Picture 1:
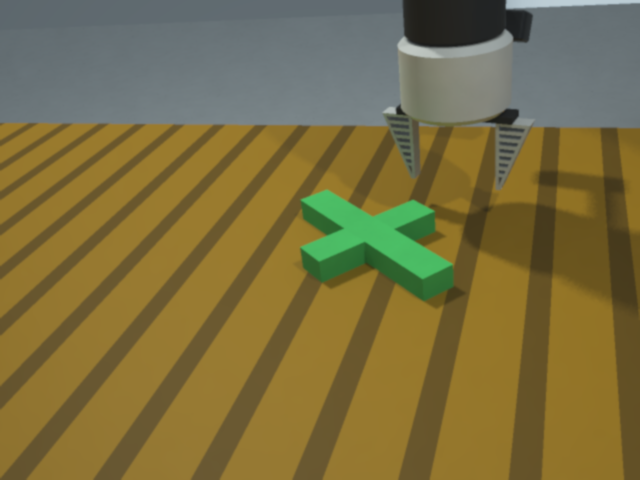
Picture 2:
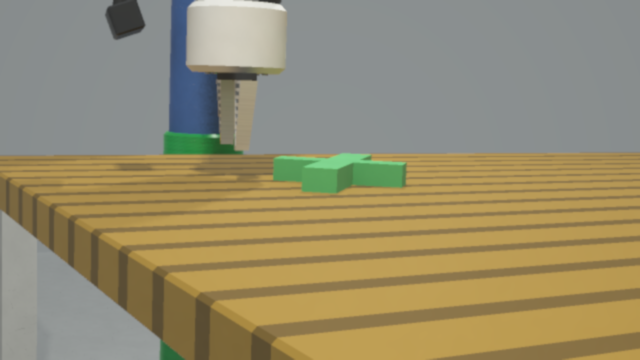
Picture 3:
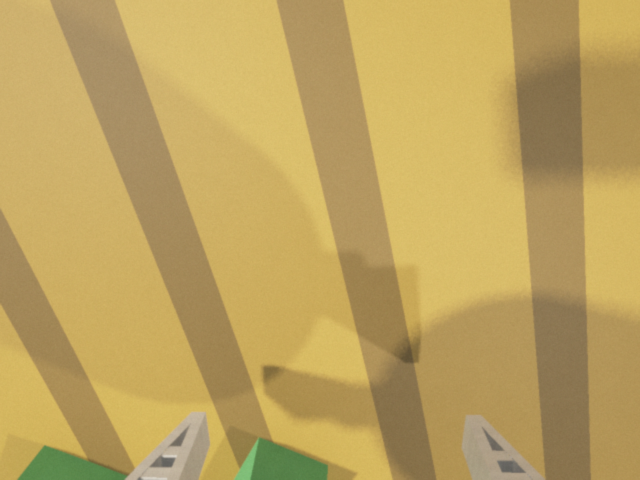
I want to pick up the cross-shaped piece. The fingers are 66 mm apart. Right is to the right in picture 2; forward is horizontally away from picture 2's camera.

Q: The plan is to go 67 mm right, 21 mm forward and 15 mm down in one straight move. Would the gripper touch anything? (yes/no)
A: yes
